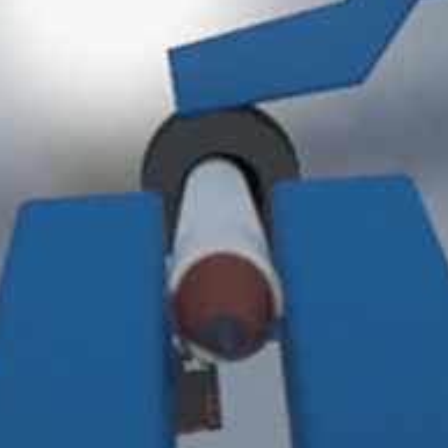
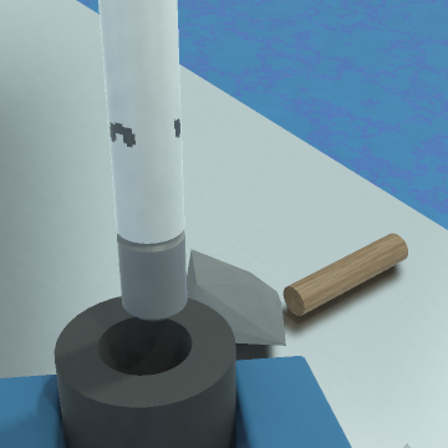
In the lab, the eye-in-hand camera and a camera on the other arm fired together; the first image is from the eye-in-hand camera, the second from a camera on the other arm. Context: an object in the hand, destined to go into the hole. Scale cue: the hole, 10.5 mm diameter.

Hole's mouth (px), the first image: (222, 194)
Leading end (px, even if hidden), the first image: (215, 187)
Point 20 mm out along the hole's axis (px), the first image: (224, 210)
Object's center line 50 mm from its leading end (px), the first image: (219, 232)
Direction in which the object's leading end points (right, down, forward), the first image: [0.01, 0.15, 0.99]
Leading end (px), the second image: (155, 307)
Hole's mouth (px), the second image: (144, 344)
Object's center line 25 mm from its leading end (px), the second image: (142, 88)
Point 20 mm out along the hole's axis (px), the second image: (134, 181)
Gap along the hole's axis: 4.4 mm
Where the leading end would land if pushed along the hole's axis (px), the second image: (156, 339)
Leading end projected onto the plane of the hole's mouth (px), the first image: (215, 184)
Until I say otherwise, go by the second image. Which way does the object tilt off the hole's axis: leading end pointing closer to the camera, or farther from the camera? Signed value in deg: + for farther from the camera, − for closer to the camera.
0.0
